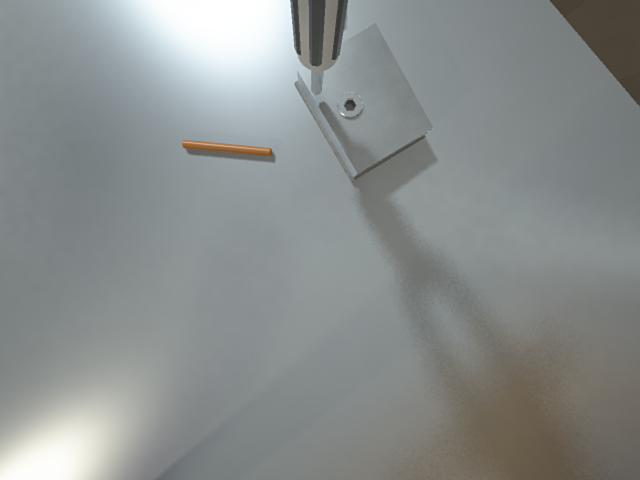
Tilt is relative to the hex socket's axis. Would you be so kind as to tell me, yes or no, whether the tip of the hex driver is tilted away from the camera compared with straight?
No
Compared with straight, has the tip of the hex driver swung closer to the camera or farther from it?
closer
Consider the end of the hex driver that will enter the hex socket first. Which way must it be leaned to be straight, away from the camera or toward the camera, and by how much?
Away from the camera, 3°
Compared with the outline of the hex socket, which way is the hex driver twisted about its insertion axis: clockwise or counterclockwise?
It's twisted counterclockwise.
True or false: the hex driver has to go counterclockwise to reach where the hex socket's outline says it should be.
False.
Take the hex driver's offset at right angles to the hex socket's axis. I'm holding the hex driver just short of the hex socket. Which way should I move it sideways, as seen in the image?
Right.
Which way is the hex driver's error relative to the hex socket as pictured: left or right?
Left
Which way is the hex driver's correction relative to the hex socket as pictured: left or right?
Right
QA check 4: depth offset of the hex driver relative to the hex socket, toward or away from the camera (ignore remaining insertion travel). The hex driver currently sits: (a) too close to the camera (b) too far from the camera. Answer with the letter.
b
